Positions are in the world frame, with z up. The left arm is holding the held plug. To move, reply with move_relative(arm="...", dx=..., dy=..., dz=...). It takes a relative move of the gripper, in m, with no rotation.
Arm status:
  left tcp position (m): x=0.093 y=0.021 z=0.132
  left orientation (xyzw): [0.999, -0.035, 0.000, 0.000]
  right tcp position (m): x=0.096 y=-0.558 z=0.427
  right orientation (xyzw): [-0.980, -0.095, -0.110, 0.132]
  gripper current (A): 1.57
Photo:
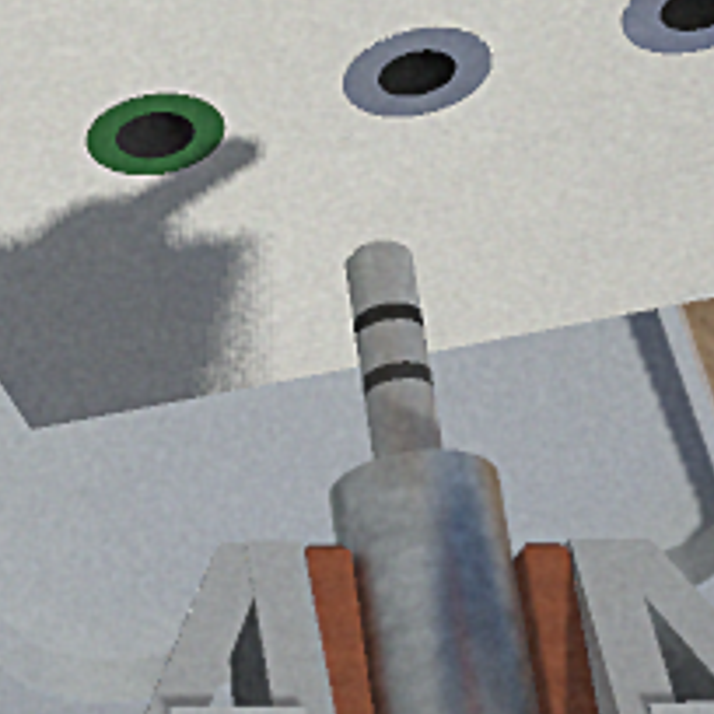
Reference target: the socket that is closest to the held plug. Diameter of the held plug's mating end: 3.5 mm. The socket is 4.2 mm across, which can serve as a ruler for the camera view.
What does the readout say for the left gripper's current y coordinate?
0.021

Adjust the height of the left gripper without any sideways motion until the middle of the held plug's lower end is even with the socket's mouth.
move_relative(arm="left", dx=0.000, dy=0.000, dz=-0.012)
